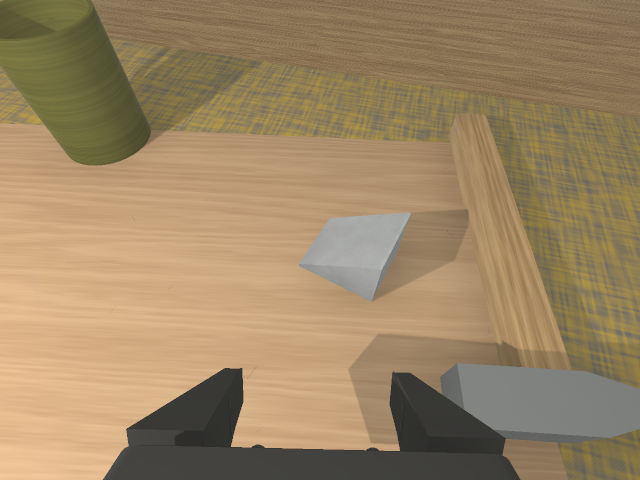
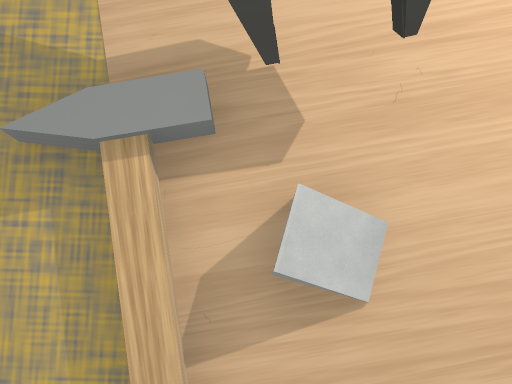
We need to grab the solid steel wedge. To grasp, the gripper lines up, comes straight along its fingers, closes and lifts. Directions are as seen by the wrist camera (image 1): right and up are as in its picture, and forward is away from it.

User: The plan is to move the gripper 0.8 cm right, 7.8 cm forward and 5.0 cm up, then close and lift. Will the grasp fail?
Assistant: Yes.

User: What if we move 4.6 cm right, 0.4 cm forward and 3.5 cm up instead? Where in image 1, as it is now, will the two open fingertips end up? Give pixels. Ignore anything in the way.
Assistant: (342, 306) and (485, 310)

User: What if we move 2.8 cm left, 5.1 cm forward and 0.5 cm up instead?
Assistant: (215, 341) and (327, 344)

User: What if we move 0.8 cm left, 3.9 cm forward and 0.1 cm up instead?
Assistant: (243, 353) and (362, 356)

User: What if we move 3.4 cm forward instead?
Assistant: (255, 359) and (377, 362)

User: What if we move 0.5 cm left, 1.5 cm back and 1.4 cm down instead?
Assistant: (222, 432) and (385, 436)

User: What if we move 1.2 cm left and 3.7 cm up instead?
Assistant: (217, 304) and (364, 308)

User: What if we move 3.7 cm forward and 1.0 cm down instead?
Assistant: (257, 374) and (377, 377)
